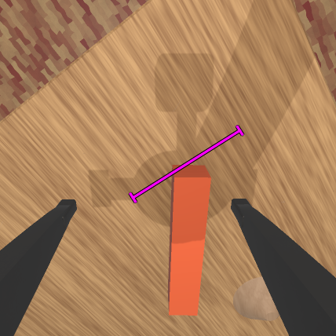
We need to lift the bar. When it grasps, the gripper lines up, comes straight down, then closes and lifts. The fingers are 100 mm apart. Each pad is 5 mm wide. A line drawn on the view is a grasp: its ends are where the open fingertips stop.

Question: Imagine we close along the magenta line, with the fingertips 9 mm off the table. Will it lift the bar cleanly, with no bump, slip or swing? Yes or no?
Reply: No
